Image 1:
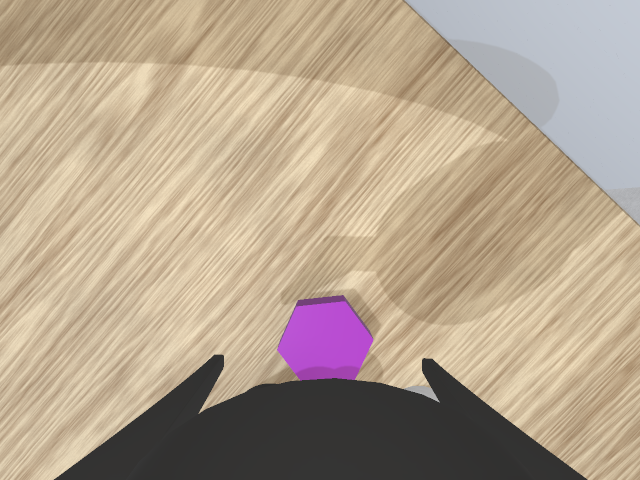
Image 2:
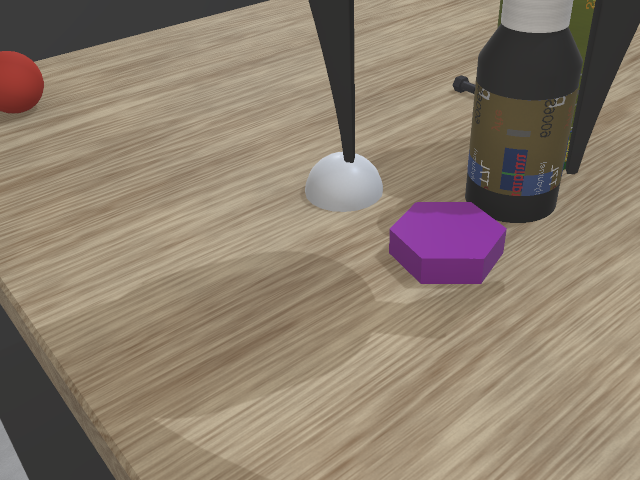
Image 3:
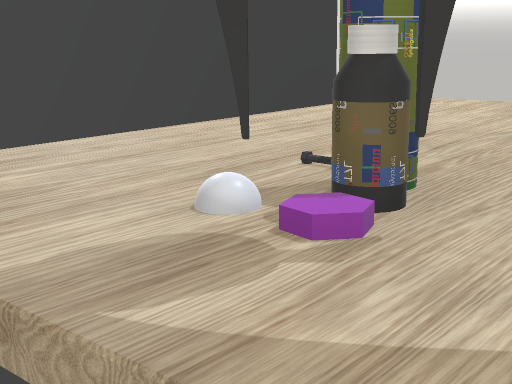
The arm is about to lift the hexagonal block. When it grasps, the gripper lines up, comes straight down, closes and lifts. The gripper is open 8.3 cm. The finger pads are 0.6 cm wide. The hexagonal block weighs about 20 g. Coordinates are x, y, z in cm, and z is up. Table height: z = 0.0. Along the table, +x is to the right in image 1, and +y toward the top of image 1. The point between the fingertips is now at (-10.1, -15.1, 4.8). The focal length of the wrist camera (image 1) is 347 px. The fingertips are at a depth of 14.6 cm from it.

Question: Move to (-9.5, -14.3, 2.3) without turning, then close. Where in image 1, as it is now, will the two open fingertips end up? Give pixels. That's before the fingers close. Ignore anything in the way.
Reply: (250, 321) and (420, 324)

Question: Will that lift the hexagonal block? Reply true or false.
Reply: false

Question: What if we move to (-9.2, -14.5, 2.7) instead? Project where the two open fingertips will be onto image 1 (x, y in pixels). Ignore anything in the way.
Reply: (254, 328) and (428, 331)

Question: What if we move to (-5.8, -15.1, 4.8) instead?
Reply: (325, 360) and (523, 364)
